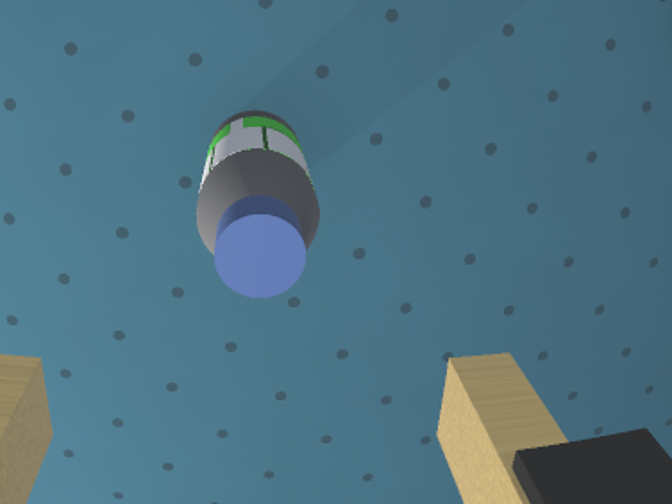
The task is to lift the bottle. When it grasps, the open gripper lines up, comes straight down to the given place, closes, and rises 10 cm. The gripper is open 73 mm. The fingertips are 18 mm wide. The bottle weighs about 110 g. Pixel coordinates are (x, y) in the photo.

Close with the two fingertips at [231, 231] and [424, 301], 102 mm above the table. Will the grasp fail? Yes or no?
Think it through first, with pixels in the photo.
Way in: a finger hits the bottle at [225, 227].
Answer: Yes
